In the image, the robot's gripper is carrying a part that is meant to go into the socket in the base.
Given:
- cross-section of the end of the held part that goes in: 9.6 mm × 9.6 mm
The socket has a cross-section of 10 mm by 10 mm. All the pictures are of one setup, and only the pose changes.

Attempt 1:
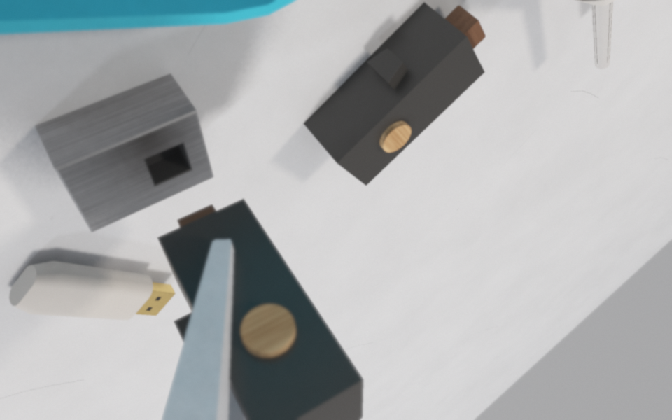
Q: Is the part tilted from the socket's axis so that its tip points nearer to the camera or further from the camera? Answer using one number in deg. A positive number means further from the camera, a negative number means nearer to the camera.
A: +2
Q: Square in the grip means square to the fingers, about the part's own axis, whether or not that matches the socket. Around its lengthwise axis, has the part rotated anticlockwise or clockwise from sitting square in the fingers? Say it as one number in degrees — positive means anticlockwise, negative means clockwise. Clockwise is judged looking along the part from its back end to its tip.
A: 0
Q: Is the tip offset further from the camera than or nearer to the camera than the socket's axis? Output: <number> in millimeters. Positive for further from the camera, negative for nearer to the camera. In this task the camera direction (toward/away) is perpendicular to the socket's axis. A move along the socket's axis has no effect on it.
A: +10.2
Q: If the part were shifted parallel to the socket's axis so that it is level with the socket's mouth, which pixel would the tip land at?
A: (178, 190)

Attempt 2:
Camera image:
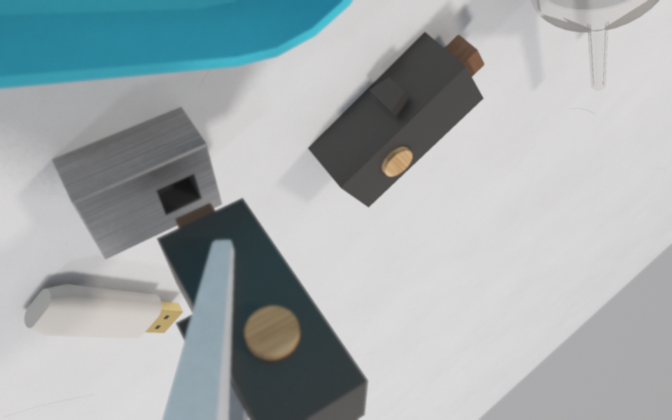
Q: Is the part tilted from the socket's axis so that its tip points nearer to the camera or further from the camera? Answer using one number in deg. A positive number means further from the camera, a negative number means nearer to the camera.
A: 0
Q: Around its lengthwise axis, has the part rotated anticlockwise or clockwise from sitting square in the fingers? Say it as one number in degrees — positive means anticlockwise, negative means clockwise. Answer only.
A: 0
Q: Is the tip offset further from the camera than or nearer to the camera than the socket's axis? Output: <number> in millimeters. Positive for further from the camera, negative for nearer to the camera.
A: 0.0
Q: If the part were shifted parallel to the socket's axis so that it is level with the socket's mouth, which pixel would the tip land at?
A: (179, 194)

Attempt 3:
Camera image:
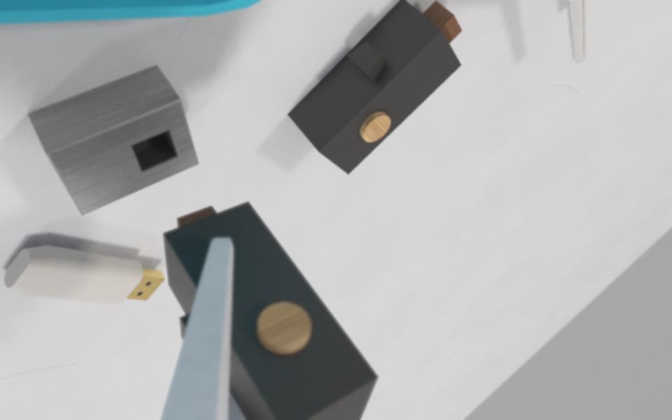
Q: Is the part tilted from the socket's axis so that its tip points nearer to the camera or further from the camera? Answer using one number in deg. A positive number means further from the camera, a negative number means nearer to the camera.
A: 0
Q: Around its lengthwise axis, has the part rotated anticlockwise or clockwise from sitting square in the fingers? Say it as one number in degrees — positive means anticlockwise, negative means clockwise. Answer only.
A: -10
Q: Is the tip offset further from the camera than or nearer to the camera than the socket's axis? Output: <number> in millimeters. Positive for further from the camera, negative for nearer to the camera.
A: +6.0
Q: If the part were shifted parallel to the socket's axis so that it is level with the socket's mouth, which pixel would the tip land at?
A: (160, 166)

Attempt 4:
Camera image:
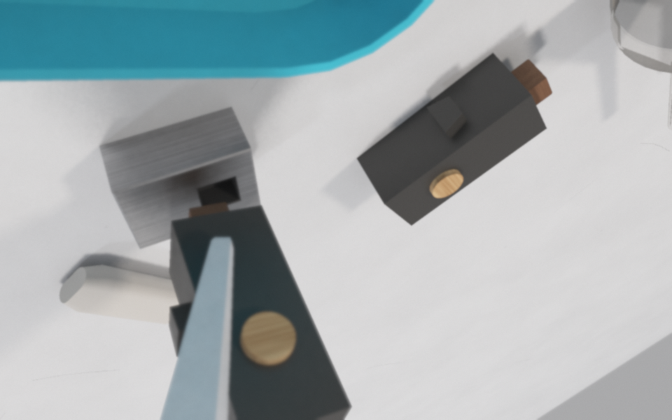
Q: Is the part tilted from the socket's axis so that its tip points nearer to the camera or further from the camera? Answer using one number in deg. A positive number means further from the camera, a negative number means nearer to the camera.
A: 0
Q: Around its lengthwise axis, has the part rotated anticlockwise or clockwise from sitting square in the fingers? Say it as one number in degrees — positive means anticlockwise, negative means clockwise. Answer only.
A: -14
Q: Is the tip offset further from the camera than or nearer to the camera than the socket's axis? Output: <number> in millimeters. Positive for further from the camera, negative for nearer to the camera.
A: +0.3
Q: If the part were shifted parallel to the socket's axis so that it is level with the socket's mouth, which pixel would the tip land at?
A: (200, 202)

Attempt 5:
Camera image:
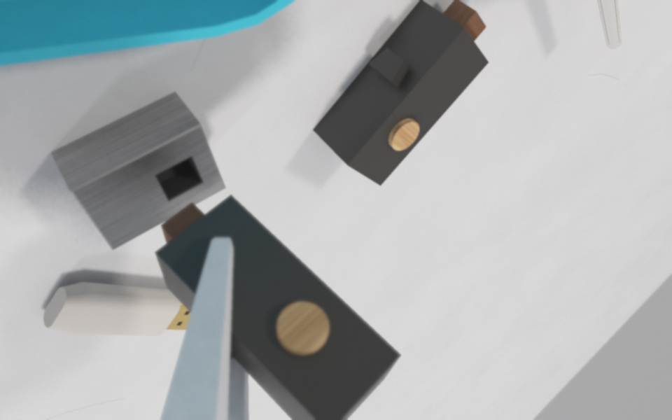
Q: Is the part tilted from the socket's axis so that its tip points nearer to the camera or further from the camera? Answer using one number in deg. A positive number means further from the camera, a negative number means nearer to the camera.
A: -16
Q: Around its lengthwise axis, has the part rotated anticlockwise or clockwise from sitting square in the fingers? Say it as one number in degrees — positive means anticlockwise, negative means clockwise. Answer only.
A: +1
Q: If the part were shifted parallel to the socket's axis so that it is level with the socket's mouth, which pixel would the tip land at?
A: (157, 190)

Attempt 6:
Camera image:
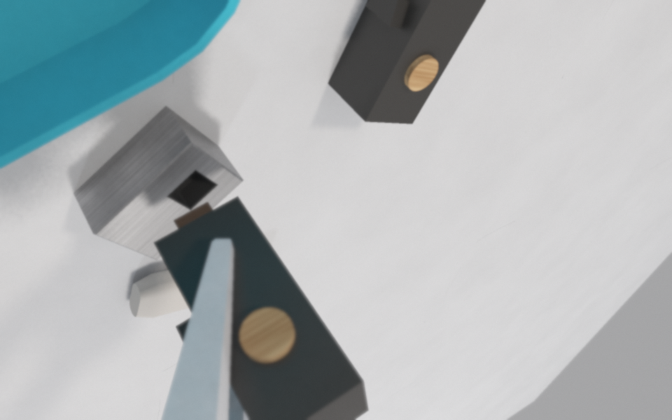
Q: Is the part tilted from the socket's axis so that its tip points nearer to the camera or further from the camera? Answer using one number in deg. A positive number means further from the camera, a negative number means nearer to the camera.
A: 0
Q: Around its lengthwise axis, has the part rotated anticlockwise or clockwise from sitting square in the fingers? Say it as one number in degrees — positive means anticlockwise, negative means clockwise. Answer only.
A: +6
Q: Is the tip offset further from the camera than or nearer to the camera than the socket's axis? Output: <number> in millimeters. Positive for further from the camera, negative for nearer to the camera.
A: -3.1
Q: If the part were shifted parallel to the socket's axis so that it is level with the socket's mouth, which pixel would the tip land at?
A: (177, 191)
